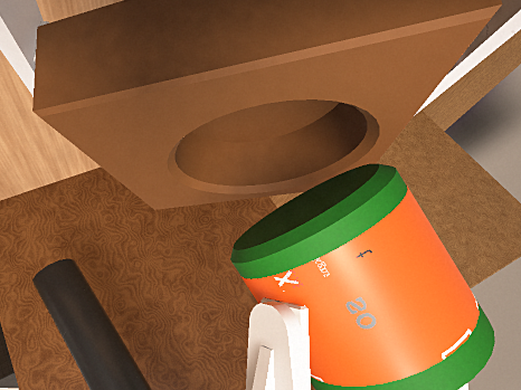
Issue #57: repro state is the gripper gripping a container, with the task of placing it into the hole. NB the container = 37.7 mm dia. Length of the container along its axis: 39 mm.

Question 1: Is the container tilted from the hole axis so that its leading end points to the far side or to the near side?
near side

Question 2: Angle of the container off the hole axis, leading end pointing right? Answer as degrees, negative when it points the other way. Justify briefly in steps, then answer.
Leading end at (298, 207)
30 mm back along its center line: (368, 318)
If it were straight, that would be at (315, 349)
The difference has a component of 64.7 px right
At about 5.18 px/mm, that's 64.7 / 5.18 = 12.5 mm
Its rear end leans asin(12.5 / 30) = 25° that way, so its leading end points left
Answer: -25

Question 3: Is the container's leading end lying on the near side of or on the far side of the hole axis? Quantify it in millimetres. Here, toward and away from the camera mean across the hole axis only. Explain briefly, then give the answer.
Leading end at (298, 207), hole at (265, 160)
Gap along the axis ≈ 14.7 mm
Pushed straight in, it lands at (291, 146)
Its miss has a component of 9.4 px to the near side
Scale that way ≈ 1.75 px/mm
Offset = 9.4 / 1.75 = 5.4 mm
Answer: near side, 5.4 mm

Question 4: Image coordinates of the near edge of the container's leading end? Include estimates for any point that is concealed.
(321, 213)

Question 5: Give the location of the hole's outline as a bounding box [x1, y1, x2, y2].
[175, 106, 367, 191]
